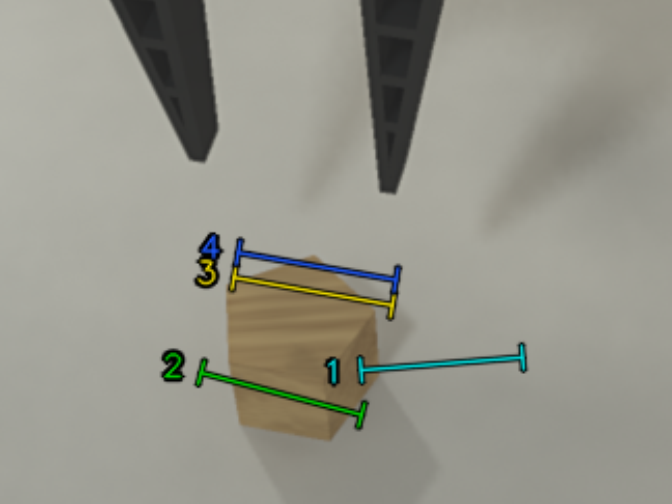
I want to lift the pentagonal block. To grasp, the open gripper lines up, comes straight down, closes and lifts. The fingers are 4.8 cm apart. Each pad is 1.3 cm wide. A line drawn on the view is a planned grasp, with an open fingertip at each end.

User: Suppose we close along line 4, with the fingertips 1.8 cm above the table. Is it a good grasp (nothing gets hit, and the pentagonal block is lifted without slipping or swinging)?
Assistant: No
